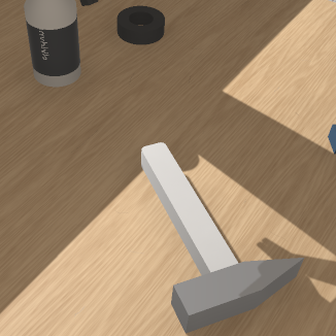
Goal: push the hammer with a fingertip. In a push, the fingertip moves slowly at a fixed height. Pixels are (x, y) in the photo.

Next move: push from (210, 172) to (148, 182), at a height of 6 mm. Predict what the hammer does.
It slides, and turns counterclockwise by about 15° (seen from above).
